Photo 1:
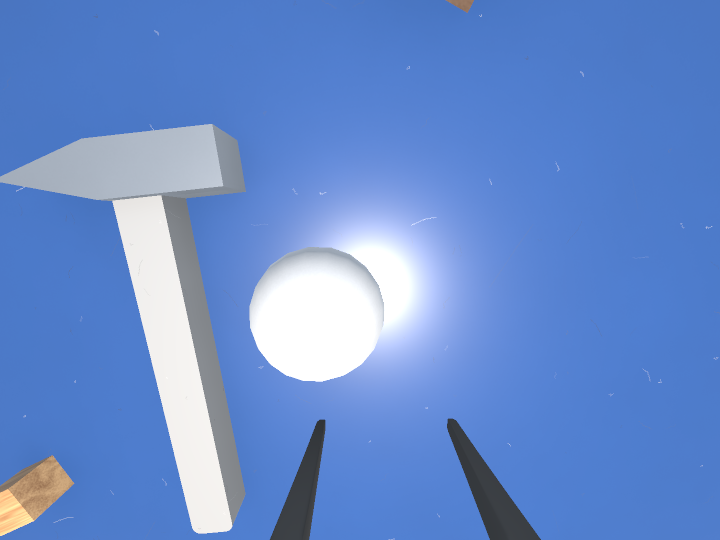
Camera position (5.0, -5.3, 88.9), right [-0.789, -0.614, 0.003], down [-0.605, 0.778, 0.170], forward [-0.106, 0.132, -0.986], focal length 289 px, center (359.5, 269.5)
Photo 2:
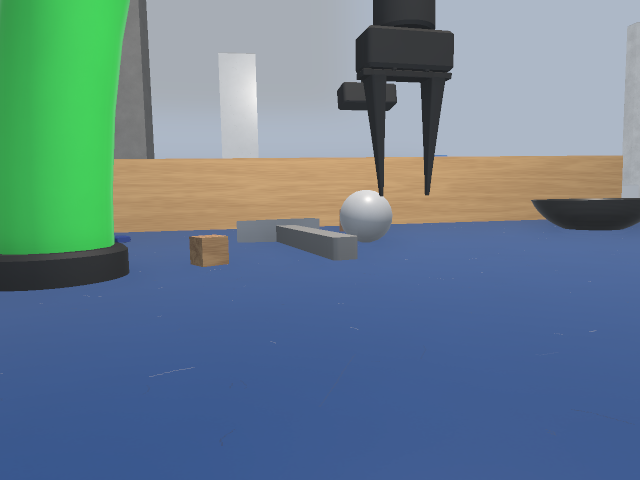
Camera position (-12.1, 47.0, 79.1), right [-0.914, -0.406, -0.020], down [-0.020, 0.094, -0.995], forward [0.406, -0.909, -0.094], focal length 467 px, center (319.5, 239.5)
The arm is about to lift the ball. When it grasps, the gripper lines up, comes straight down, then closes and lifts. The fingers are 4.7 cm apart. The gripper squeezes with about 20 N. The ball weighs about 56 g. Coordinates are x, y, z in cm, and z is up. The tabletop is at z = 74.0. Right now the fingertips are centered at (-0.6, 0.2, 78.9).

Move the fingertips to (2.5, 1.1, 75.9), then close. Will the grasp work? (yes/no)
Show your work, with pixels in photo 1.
Open fingertips: (268, 359) and (366, 358)
Their height above the table: 1.9 cm
Way in: clear.
The fingers overlap it by 2.4 cm from their tips.
They only catch its edge, so the first finger pushes it aside.
Answer: no
